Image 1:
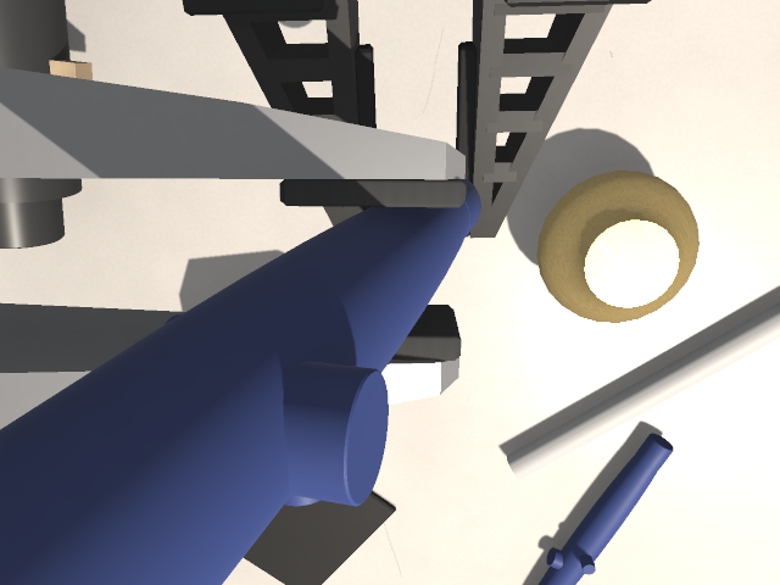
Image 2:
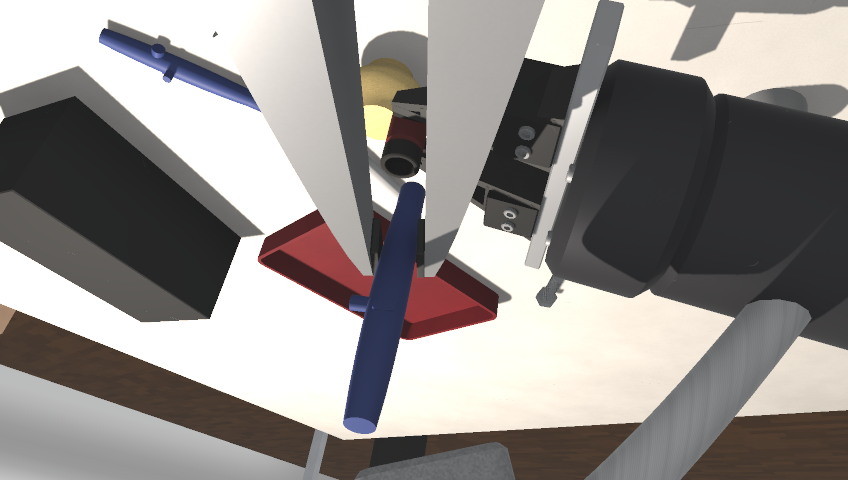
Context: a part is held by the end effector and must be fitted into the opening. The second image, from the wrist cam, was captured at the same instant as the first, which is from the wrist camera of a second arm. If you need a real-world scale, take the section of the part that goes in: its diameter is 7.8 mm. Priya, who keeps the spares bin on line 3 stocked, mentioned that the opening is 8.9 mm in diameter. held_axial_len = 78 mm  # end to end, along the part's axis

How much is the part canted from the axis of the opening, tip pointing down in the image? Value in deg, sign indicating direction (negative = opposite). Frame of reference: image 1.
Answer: 1.3
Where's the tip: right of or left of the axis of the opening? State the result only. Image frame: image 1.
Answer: Right
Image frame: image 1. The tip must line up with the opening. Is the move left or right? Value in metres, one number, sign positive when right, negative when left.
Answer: -0.004
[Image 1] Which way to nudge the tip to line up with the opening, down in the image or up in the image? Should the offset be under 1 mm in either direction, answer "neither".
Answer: Down
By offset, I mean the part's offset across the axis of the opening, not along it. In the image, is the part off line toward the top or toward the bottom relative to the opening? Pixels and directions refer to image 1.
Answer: Toward the top
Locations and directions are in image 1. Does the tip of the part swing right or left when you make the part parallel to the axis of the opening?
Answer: Left
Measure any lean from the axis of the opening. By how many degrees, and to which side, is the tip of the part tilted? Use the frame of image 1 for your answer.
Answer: 14.5° to the right
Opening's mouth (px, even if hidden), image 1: [417, 234]
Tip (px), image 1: [449, 205]
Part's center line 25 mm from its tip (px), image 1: [391, 258]
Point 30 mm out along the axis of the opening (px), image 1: [417, 321]
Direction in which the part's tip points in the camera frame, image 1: [0.28, -0.32, 0.91]
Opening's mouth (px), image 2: [399, 167]
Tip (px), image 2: [413, 190]
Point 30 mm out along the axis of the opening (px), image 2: [379, 251]
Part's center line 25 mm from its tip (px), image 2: [399, 249]
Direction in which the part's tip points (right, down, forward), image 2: [0.14, -0.70, 0.70]
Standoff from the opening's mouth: 0.005 m
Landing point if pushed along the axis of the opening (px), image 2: [416, 177]
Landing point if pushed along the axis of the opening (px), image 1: [447, 196]
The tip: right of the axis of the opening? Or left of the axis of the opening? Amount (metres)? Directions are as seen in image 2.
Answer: 0.006 m right
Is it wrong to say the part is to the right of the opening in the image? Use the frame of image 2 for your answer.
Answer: No
